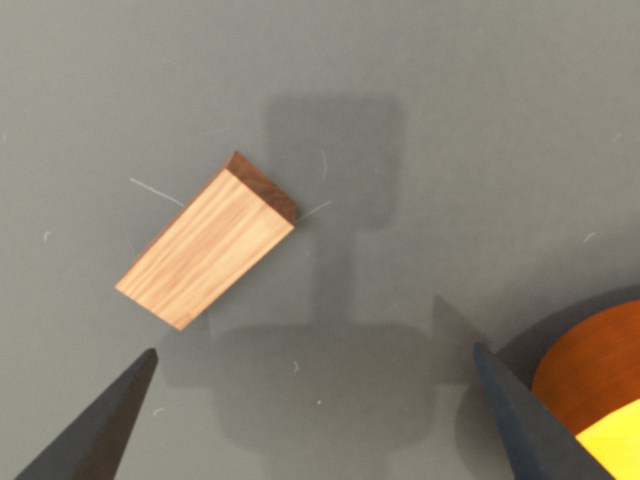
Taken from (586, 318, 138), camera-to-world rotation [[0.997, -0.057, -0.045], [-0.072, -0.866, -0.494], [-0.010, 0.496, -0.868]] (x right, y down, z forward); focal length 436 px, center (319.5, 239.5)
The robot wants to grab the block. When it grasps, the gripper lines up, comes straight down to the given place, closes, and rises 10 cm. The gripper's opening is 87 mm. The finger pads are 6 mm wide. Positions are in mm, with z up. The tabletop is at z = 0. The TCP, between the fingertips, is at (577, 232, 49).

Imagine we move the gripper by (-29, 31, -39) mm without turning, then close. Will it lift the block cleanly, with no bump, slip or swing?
No

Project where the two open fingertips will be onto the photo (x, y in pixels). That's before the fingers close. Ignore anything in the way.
(86, 200) and (355, 193)

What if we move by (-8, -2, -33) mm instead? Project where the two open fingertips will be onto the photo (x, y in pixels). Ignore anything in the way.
(167, 290) and (421, 285)

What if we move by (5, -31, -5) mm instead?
(201, 412) and (474, 408)

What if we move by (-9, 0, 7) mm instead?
(114, 375) and (445, 370)
